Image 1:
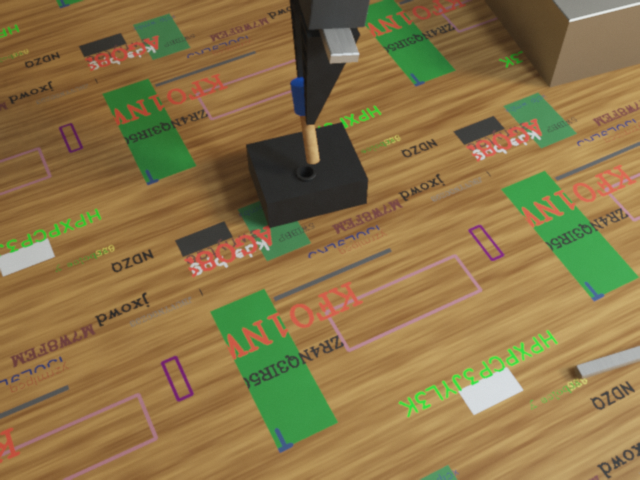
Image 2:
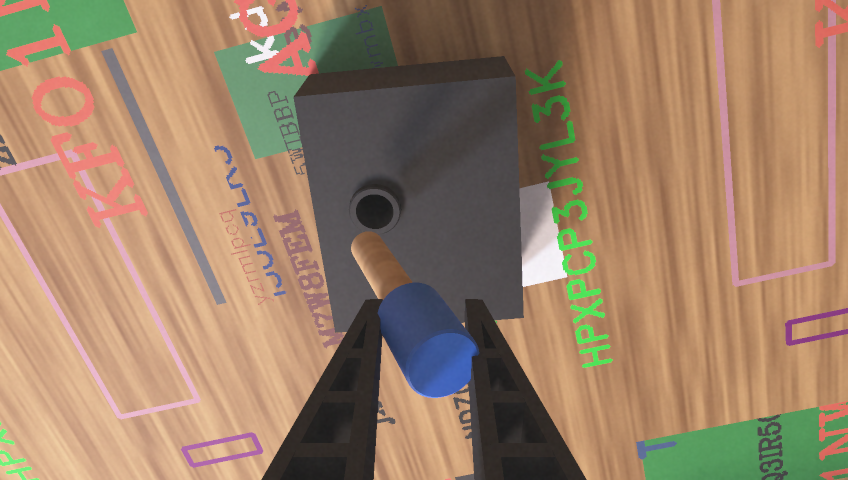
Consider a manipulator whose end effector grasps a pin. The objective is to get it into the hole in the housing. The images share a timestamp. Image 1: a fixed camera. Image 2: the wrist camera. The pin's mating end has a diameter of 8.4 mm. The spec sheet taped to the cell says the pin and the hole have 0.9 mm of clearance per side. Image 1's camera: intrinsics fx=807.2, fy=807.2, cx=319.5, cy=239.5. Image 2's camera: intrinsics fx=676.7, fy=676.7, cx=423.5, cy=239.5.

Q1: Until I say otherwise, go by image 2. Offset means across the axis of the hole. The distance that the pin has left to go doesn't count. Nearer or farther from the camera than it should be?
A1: farther
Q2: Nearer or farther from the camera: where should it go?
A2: nearer
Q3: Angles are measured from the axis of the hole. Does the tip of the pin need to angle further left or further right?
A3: Further right
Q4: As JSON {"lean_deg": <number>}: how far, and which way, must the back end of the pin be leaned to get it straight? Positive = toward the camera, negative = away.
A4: {"lean_deg": -6}
